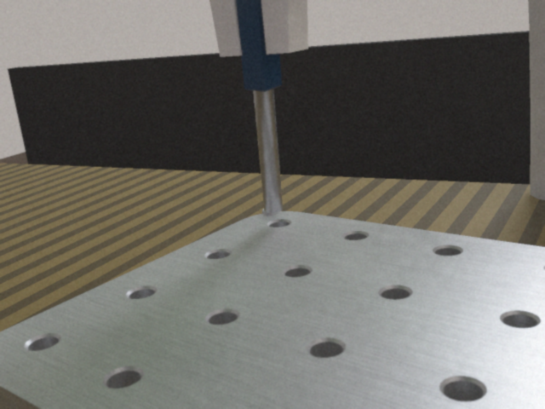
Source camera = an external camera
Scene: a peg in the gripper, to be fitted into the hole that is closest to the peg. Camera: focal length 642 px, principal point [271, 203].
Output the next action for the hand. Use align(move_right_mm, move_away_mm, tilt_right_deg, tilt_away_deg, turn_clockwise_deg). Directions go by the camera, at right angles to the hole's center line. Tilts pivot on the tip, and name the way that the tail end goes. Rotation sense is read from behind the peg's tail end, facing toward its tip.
align(1.6, 1.1, -1, 6, 0)
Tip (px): [273, 209]
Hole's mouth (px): [279, 223]
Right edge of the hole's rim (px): [289, 222]
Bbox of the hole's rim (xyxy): [268, 219, 289, 226]
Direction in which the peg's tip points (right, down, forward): [0.08, 0.92, 0.39]
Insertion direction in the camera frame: [0.10, 0.95, 0.29]
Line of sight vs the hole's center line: 71°
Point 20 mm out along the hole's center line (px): [273, 169]
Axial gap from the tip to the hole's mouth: 5.8 mm
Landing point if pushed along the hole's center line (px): [275, 224]
